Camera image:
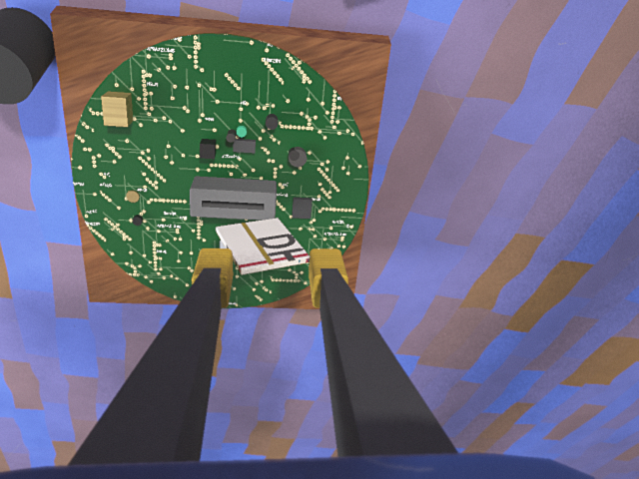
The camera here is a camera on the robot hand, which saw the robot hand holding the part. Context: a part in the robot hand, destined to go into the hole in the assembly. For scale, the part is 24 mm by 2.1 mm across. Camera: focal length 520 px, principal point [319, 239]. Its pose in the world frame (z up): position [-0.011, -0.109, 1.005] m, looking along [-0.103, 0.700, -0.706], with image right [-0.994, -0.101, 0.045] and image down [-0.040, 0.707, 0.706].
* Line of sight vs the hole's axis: 25°
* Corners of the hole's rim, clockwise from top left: [201, 200], [264, 203], [263, 210], [201, 206]
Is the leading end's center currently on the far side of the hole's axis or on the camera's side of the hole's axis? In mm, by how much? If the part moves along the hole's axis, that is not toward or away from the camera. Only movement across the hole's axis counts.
Far side, 0.2 mm
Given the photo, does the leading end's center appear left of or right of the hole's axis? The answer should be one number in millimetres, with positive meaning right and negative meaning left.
6.5
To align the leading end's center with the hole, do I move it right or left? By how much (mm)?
Left, 6.5 mm
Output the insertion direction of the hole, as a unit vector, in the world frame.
[0.00, 0.29, -0.96]
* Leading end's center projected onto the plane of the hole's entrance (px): [249, 208]
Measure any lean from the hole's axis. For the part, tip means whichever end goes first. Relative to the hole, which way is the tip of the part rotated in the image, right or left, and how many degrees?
Left, 20 degrees
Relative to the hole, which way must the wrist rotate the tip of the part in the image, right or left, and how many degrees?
Right, 20 degrees
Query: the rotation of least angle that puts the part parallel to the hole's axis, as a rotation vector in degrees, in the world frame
[0, 19, 6]
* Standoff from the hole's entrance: 15.0 mm
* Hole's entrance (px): [233, 205]
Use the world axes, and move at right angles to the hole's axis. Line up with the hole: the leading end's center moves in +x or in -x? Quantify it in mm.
+x, 6.4 mm
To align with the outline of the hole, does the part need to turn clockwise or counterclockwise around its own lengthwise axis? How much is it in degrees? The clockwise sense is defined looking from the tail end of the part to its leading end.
Clockwise, 2°
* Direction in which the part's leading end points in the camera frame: [-0.41, -0.45, 0.79]
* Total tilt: 20°
